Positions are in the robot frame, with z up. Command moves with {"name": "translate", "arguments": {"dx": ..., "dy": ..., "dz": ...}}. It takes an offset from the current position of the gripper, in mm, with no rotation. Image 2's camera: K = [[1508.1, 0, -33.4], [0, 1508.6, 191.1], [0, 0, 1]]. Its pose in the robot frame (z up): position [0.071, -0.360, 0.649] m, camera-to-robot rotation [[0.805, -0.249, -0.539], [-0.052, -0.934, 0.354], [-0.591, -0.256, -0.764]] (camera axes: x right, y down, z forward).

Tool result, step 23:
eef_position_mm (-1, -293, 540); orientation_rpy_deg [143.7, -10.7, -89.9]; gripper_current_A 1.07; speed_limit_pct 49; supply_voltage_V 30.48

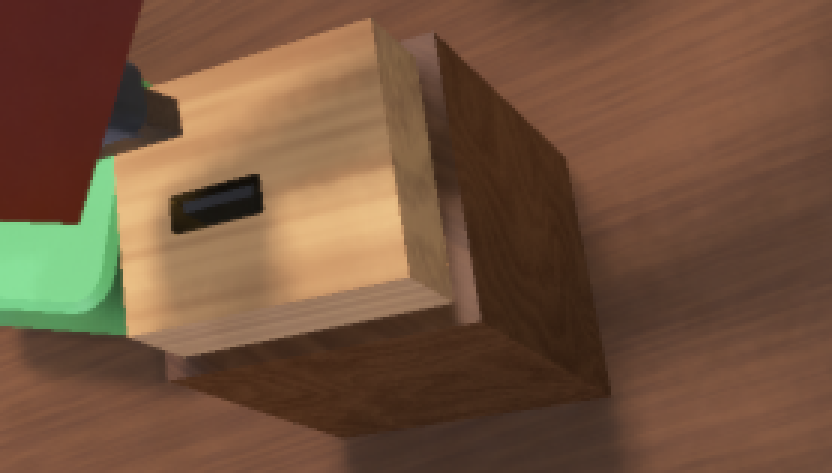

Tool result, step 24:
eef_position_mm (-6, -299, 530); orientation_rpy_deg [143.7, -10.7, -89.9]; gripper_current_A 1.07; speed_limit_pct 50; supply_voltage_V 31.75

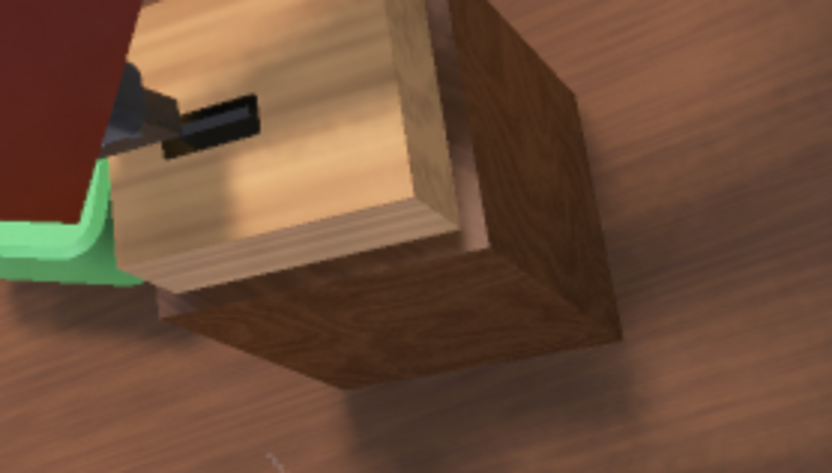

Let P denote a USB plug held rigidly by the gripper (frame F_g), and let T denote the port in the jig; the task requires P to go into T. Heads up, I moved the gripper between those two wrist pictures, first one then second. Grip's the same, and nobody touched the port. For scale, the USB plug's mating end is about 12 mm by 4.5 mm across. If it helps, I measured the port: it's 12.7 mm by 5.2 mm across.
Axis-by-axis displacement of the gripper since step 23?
(-5, -6, -10)
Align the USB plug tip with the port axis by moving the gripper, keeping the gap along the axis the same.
{"name": "translate", "arguments": {"dx": 6, "dy": 1, "dz": 0}}
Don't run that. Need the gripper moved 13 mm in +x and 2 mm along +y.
{"name": "translate", "arguments": {"dx": 13, "dy": 2, "dz": 0}}
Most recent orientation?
[143.7, -10.7, -89.9]
